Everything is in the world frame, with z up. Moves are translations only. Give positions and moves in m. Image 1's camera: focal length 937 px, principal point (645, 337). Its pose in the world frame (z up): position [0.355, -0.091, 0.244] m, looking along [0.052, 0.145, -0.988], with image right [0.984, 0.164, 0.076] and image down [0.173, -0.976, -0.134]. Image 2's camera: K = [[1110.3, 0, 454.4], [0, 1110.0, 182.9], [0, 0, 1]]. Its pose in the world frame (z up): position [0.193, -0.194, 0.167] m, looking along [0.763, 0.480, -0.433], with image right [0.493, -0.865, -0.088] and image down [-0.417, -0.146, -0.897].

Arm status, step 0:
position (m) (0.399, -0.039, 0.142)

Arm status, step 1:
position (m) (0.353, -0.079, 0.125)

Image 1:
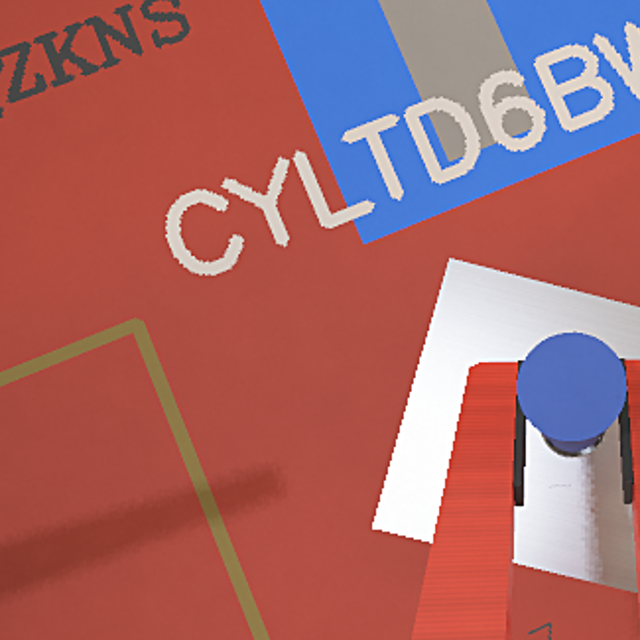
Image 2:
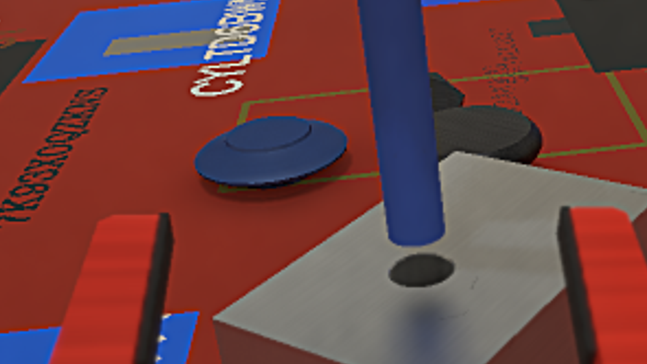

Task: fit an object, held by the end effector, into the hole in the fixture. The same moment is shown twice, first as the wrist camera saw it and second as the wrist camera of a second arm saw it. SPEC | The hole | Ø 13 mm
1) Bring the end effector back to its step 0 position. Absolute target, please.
(0.399, -0.039, 0.142)
